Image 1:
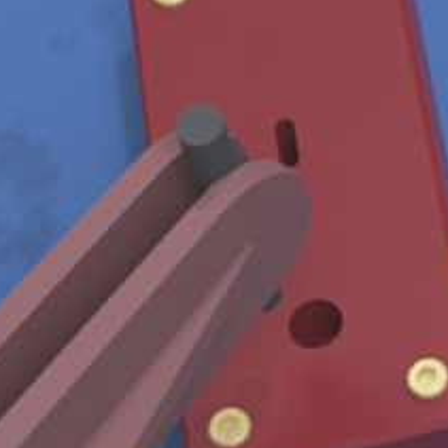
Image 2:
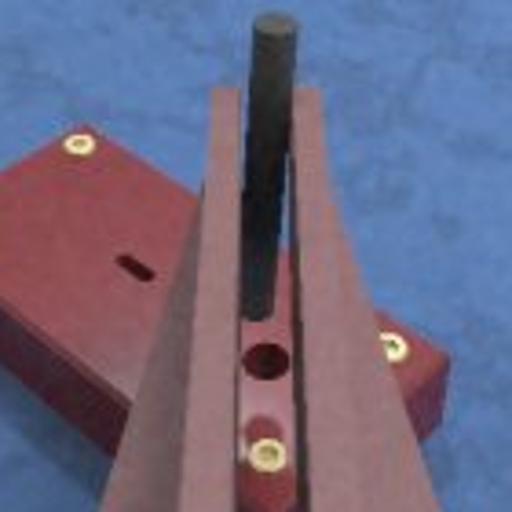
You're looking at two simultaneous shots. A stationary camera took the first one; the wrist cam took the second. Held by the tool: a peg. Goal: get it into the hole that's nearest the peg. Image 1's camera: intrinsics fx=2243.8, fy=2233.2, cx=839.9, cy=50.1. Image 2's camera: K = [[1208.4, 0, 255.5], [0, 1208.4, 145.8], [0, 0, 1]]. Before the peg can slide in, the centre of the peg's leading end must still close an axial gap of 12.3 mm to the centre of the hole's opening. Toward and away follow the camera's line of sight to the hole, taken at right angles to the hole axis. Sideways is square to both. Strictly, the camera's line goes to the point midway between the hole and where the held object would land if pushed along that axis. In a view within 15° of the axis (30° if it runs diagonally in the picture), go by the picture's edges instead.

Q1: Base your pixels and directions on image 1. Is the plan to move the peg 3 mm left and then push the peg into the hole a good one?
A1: Not yet. That move goes the wrong way. Tilt the peg's back end 5° left, pivoting on its bottom. Shift the peg 3 mm right. Then push it straight in.
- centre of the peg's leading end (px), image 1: x=261, y=294
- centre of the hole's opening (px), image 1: x=315, y=323
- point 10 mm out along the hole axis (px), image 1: x=294, y=287
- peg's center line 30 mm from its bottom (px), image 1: x=211, y=158
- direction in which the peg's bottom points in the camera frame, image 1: [-0.06, 0.52, 0.85]
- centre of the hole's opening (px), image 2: x=266, y=361
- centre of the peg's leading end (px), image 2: x=254, y=308
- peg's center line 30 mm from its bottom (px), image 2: x=271, y=81
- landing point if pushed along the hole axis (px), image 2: x=254, y=380
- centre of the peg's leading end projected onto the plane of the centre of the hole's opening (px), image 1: x=288, y=338
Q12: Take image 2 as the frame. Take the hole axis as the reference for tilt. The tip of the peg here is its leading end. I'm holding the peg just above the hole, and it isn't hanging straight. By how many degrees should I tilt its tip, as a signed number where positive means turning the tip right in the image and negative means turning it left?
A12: 3°
